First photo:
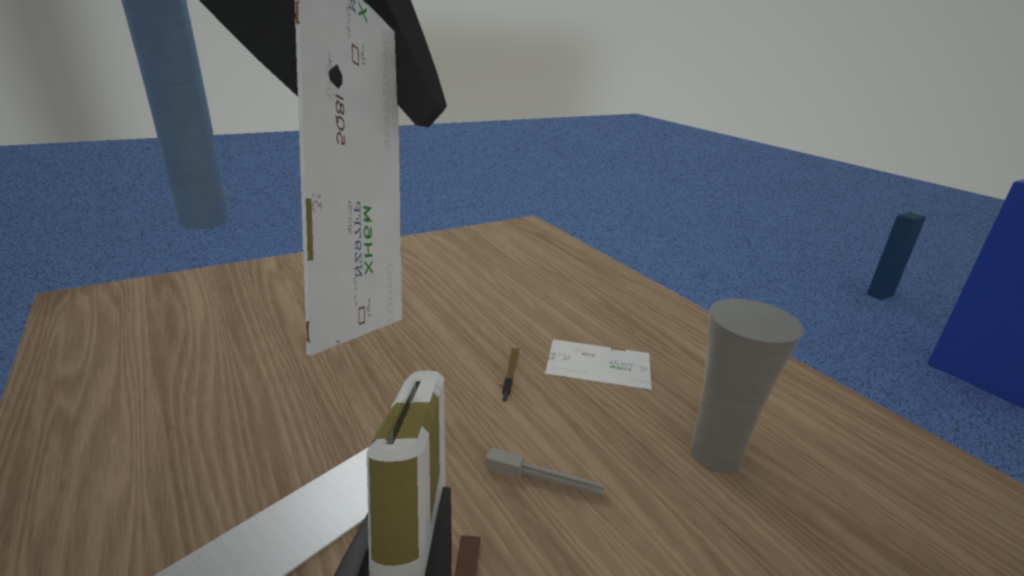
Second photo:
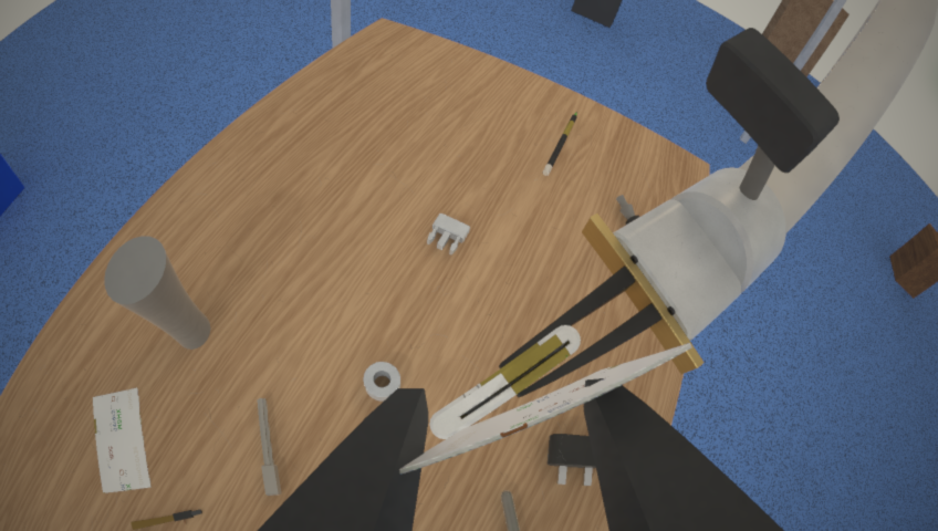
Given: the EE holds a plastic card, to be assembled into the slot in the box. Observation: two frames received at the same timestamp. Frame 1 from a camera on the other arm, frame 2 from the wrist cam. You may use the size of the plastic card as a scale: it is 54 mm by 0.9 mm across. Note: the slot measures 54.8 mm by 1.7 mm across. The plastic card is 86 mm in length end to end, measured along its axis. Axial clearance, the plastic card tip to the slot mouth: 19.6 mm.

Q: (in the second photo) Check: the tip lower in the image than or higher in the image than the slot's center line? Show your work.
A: Tip at (533, 401), slot at (515, 380)
Gap along the axis ≈ 19.6 mm
Pushed straight in, it lands at (532, 400)
Its miss has a component of 20.3 px toward the bottom of the picture
Scale that way ≈ 2.43 px/mm
Offset = 20.3 / 2.43 = 8.4 mm
Final answer: Lower
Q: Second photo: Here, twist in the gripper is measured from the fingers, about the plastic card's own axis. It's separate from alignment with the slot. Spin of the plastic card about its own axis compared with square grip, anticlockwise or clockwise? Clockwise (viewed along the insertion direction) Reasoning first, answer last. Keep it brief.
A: Across its tip, its midline runs from (467, 428) to (598, 372)
Square in the fingers, that would run from (462, 404) to (603, 395)
So it's rolled about 20° anticlockwise
Final answer: Anticlockwise
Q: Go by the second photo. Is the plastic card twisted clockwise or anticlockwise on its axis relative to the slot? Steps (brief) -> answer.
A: Across its tip, its midline runs from (467, 428) to (598, 372)
Matched to the slot, that would run from (474, 441) to (590, 359)
So it's rolled about 12° clockwise
Final answer: Clockwise
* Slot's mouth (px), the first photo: (406, 405)
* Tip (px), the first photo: (363, 334)
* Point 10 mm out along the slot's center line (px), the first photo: (405, 368)
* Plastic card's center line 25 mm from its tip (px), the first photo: (360, 238)
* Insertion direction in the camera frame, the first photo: [0.00, 1.00, 0.09]
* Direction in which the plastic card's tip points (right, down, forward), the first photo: [0.00, 1.00, 0.09]
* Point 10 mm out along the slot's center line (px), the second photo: (514, 380)
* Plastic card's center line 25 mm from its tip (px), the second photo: (535, 404)
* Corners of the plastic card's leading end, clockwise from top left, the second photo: (467, 427), (597, 371), (598, 373), (468, 429)
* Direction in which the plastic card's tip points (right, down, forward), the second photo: [0.14, 0.30, 0.94]
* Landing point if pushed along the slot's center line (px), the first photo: (365, 407)
